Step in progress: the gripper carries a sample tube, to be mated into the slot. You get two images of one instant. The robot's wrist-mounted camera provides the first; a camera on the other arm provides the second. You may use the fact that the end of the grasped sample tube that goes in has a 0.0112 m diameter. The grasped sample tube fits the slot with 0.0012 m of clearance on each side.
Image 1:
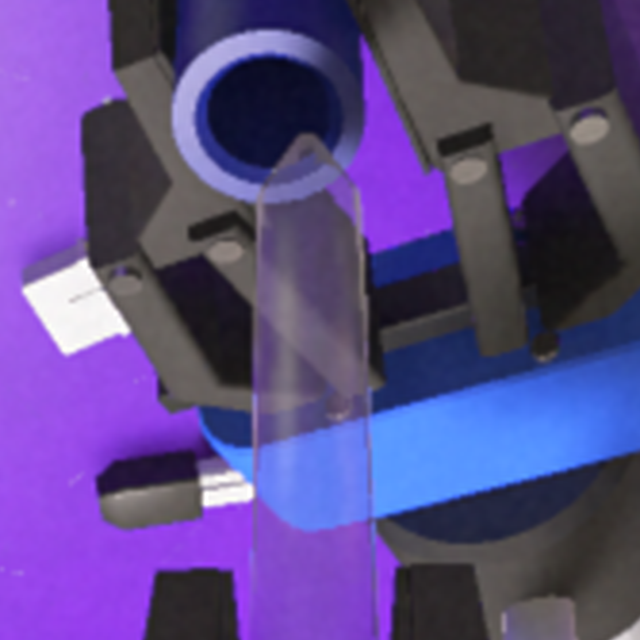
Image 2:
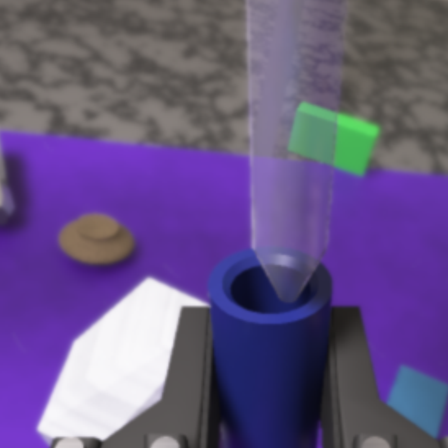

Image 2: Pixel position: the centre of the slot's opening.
(270, 282)

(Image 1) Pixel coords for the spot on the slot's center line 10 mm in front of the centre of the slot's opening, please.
(268, 183)

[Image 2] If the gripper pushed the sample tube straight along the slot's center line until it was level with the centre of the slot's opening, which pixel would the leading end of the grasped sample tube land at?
(288, 297)

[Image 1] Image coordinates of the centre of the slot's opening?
(269, 122)

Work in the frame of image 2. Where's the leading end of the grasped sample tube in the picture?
(288, 297)

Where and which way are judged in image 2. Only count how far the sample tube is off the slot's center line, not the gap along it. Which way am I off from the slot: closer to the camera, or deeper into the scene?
Closer to the camera.

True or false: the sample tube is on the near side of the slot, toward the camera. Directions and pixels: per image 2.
True

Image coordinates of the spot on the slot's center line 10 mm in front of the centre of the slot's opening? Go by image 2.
(270, 230)

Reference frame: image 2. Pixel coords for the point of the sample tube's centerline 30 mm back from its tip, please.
(293, 110)

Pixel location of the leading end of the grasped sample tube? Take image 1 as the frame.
(307, 144)

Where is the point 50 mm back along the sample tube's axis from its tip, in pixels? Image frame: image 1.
(312, 498)

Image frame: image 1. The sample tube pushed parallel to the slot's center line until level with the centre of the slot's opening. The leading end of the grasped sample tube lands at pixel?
(307, 143)
